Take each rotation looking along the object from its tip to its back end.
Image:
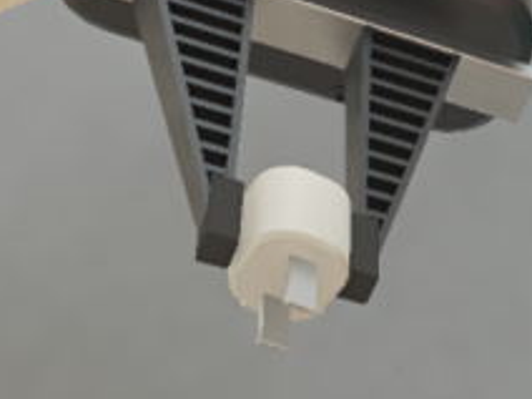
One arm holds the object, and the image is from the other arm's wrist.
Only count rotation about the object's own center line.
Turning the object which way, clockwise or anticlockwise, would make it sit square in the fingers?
anticlockwise
